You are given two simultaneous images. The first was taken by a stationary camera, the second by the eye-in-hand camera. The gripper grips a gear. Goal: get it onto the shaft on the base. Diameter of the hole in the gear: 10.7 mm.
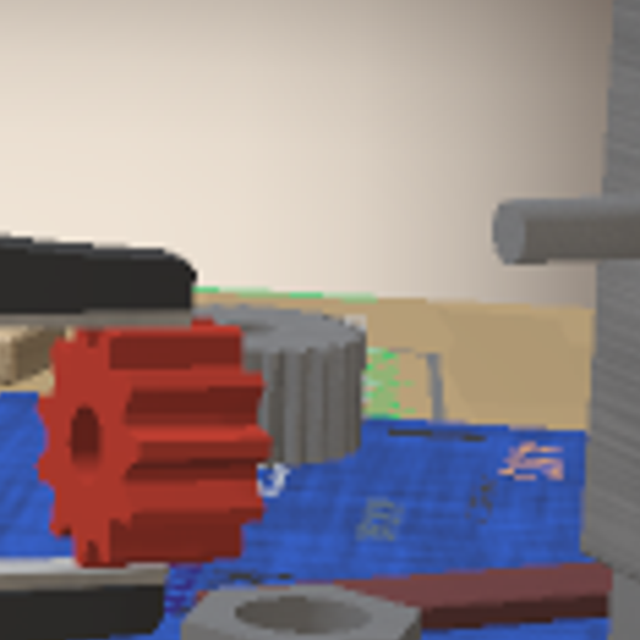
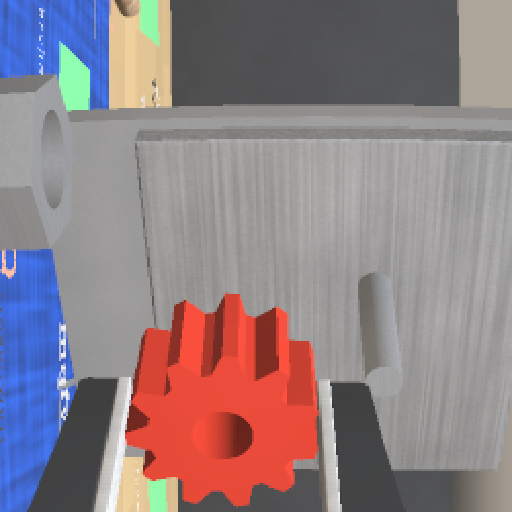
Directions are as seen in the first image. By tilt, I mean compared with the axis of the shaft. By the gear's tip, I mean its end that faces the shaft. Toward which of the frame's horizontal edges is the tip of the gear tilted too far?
Toward the bottom edge

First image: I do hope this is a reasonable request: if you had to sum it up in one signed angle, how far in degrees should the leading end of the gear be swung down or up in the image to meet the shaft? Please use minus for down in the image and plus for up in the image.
+3°

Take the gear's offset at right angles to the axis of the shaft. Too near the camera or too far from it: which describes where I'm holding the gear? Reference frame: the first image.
Too far from it.

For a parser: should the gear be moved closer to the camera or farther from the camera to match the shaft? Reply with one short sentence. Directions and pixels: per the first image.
It should be moved closer to the camera.

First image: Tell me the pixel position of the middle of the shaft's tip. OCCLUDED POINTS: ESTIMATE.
(508, 232)

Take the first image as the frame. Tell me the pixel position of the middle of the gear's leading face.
(217, 441)

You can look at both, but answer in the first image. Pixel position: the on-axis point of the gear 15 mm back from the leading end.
(116, 443)

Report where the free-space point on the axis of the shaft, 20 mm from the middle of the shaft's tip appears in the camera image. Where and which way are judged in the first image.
(377, 238)

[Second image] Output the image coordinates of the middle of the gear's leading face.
(225, 369)

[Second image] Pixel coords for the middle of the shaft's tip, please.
(384, 382)

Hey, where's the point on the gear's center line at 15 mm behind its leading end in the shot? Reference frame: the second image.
(223, 419)

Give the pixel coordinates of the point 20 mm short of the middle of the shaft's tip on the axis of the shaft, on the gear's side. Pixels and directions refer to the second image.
(389, 441)

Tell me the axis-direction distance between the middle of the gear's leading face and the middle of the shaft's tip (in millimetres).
29.2 mm

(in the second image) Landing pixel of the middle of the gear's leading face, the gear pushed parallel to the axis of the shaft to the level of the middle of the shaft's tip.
(234, 285)

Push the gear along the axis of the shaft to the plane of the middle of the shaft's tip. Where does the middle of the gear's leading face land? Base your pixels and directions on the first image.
(404, 427)

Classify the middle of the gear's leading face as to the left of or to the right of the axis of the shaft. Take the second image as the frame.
left

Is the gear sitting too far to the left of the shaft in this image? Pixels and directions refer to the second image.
Yes
